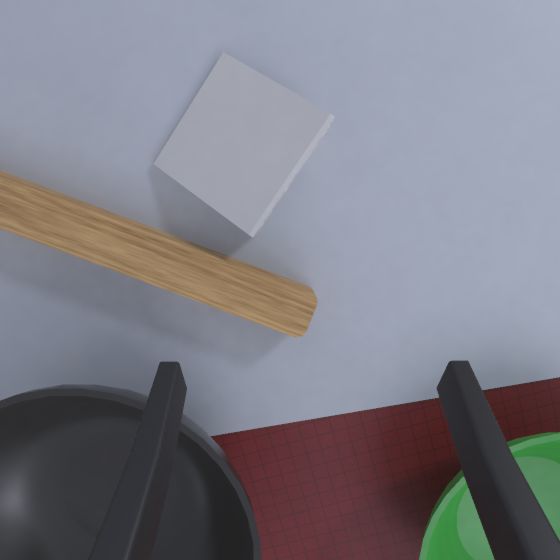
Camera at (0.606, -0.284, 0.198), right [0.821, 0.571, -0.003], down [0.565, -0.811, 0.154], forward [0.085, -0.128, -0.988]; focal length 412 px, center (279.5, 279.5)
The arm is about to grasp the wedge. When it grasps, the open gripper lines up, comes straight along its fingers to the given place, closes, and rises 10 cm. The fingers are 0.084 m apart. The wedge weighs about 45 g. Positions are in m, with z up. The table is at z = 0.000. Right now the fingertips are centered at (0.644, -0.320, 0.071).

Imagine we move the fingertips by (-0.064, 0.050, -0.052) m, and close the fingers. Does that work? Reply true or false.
false

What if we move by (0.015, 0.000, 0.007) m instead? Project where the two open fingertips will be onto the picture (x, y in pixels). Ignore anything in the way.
(217, 411) and (488, 410)

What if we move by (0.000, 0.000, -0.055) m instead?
(211, 330) and (395, 329)

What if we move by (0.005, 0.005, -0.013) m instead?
(210, 358) and (446, 358)

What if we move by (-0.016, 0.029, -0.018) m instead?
(201, 269) and (437, 268)
